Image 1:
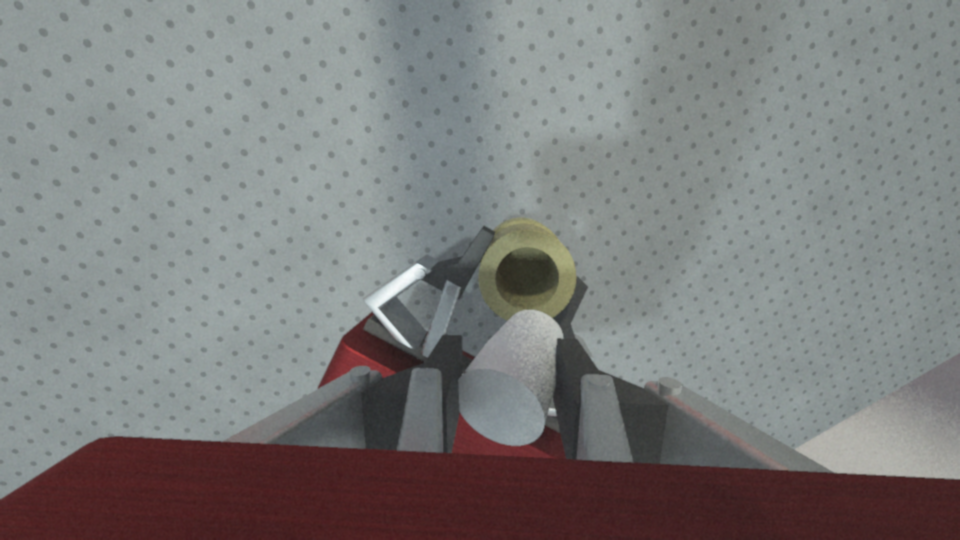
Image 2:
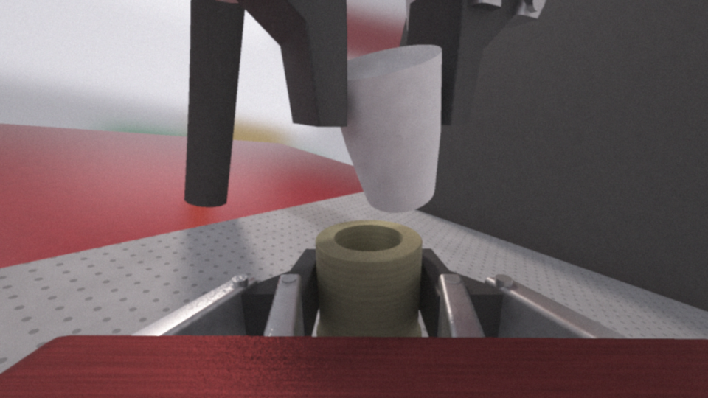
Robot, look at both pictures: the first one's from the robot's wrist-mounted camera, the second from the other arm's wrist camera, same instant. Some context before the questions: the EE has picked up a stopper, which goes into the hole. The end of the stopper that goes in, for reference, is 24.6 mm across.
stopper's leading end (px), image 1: (534, 335)
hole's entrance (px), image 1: (526, 278)
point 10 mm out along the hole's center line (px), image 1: (528, 284)
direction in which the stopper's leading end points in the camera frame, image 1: [0.40, -0.40, 0.82]
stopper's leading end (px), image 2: (399, 190)
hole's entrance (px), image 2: (368, 236)
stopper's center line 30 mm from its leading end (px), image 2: (384, 89)
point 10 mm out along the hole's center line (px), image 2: (368, 210)
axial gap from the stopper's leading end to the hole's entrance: 20.0 mm
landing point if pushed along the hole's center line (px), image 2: (397, 252)
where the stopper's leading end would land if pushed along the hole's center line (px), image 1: (530, 317)

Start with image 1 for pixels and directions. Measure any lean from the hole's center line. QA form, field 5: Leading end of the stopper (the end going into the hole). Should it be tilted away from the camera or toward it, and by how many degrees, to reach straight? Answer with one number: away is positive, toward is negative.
9.2°

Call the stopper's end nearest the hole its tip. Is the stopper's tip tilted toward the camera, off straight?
Yes.

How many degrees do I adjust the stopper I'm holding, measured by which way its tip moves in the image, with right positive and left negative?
-22.9°

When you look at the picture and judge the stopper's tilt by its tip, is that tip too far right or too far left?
The tip is too far right.

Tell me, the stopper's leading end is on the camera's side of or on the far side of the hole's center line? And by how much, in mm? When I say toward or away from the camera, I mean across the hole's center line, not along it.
far side, 15.8 mm
